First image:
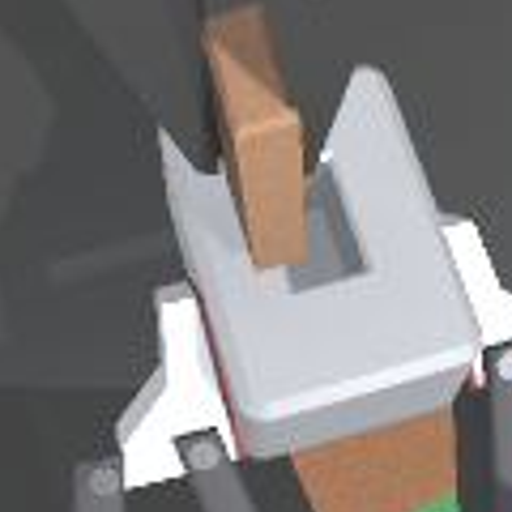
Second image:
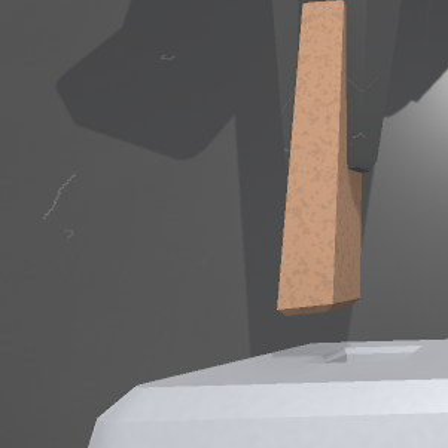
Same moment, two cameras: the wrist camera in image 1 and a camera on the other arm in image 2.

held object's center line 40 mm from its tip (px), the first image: (251, 103)
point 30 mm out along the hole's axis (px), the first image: (322, 126)

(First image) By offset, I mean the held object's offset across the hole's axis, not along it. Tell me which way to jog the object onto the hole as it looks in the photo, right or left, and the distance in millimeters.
Right, 6.5 millimeters

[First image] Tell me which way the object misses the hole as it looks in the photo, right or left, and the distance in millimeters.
Left, 6.5 millimeters
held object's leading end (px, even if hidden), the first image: (265, 220)

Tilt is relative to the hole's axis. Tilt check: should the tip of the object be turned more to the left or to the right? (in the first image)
left

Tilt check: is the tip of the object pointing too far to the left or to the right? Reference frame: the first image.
right
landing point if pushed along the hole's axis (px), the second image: (317, 354)

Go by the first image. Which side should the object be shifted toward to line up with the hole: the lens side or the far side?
the far side
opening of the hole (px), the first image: (311, 221)
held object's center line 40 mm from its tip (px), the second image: (333, 65)
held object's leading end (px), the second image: (322, 309)

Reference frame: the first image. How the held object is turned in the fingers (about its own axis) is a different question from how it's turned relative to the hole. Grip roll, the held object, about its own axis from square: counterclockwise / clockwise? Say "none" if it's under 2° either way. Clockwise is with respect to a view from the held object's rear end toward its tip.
counterclockwise

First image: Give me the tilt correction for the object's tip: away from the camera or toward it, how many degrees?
Toward the camera, 5°
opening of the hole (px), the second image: (368, 353)
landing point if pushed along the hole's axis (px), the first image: (264, 235)

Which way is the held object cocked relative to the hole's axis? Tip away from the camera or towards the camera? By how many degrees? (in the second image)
away, 2°

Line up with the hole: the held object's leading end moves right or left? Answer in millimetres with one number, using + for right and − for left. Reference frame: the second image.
6.8

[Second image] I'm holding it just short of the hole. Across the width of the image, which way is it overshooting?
To the left.
